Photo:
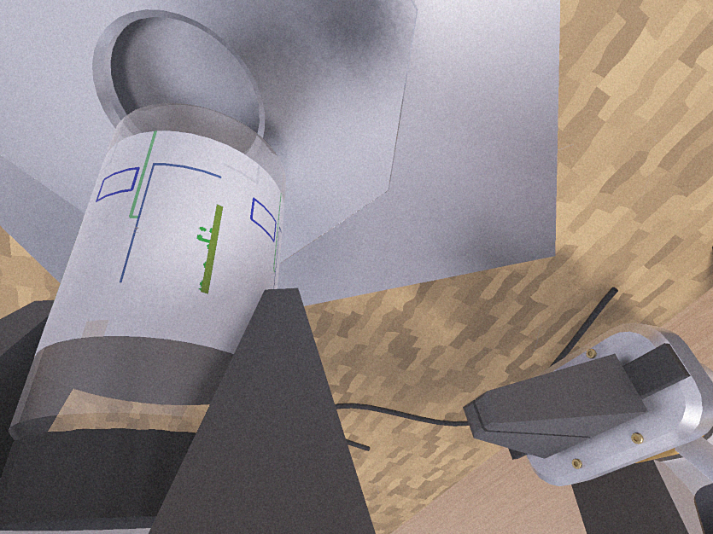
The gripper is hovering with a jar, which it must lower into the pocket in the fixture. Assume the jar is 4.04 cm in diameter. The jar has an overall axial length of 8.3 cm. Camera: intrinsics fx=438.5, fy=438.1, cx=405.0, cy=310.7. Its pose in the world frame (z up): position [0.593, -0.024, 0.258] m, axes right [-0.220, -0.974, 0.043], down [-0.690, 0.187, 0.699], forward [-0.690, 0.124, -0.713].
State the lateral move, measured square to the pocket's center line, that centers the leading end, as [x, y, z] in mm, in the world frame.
[8.3, 11.4, 0.0]
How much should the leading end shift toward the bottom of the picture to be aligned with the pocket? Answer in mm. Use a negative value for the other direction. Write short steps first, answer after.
Leading end at x=206, y=166, pocket at x=182, y=104
Gap along the axis ≈ 28.5 mm
Pushed straight in, it lands at x=232, y=123
Its miss has a component of 20.1 px toward the bottom of the picture
Scale that way ≈ 3.58 px/mm
Offset = 20.1 / 3.58 = 5.6 mm
=> -5.6
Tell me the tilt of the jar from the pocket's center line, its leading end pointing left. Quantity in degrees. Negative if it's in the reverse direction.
1
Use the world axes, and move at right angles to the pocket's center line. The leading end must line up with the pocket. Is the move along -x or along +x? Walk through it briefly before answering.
Move right ≈ -13.0 mm, along [-0.22, -0.98, 0.00]
Move toward the bottom of the picture ≈ -5.6 mm, along [-0.98, 0.22, 0.00]
x: -13.0 × -0.22 + -5.6 × -0.98 = 8.3 mm
=> +x
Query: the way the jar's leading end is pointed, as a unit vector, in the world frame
[0.31, -0.05, -0.95]
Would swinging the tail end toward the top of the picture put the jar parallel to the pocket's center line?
yes
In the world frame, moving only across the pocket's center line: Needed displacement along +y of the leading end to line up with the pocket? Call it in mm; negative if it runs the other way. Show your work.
Move right ≈ -13.0 mm, along [-0.22, -0.98, 0.00]
Move toward the bottom of the picture ≈ -5.6 mm, along [-0.98, 0.22, 0.00]
y: -13.0 × -0.98 + -5.6 × 0.22 = 11.5 mm
=> 11.5
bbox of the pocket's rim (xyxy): [100, 19, 258, 172]
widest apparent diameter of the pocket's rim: 179 px
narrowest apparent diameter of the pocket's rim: 128 px
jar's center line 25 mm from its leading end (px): x=189, y=245
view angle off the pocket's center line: 29 degrees
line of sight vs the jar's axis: 47 degrees
